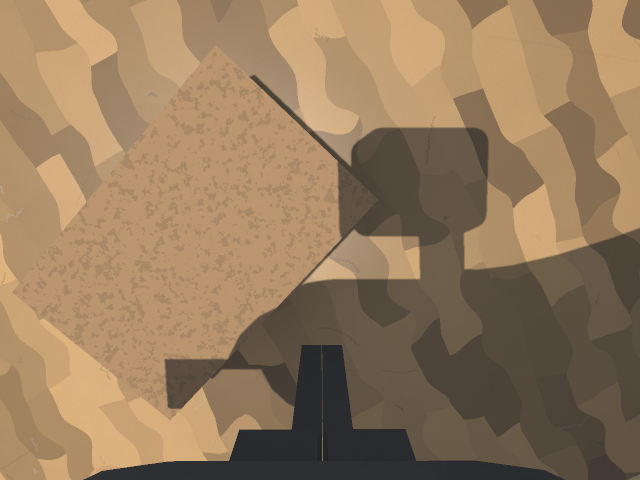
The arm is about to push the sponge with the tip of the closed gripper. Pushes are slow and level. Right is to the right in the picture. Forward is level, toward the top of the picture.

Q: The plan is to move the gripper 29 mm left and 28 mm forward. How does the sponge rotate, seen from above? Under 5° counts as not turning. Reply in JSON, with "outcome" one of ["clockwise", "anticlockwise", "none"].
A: {"outcome": "none"}
